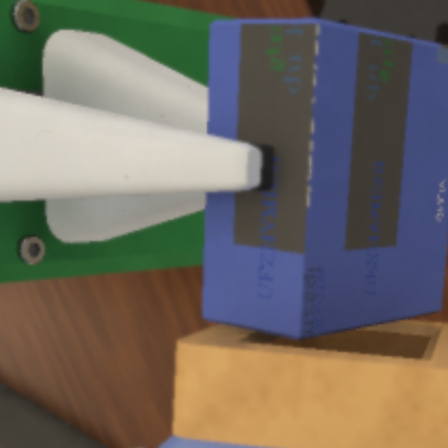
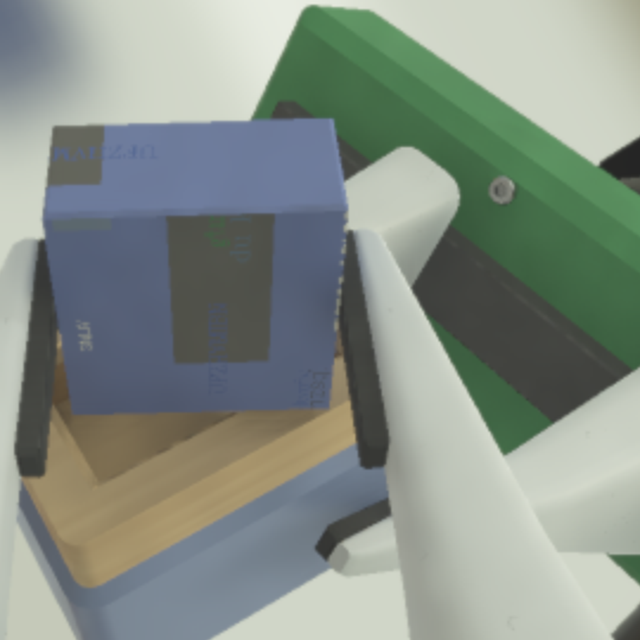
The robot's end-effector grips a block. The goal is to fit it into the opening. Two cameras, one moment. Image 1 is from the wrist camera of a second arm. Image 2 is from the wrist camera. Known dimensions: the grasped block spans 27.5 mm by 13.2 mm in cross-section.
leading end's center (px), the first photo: (328, 317)
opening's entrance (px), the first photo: (352, 333)
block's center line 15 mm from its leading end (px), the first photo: (337, 180)
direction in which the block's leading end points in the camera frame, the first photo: [-0.06, 0.95, 0.30]
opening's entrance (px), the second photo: (186, 358)
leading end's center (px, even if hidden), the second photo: (199, 366)
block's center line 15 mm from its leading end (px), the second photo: (196, 272)
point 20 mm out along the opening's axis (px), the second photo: (168, 237)
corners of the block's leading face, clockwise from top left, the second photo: (83, 327), (313, 321), (324, 407), (77, 414)
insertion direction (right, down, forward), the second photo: [0.09, 0.70, 0.70]
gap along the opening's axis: 2 mm
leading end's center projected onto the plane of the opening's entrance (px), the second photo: (200, 374)
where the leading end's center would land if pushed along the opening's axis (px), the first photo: (327, 330)
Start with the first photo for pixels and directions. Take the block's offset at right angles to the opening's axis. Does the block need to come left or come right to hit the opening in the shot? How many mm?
Right, 3 mm
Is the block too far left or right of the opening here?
left
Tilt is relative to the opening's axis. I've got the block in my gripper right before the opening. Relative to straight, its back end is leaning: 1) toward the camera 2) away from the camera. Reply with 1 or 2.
1
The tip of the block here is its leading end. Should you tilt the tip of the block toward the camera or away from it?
toward
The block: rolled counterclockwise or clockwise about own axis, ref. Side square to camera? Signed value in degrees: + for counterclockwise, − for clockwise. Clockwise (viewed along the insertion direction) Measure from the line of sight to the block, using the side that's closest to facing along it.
-36
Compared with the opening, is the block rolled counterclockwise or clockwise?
clockwise
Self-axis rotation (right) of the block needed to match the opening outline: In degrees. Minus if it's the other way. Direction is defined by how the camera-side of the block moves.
28
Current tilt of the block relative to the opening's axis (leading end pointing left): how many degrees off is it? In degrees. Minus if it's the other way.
-1
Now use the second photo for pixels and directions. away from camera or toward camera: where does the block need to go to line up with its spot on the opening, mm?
away from camera, 3 mm
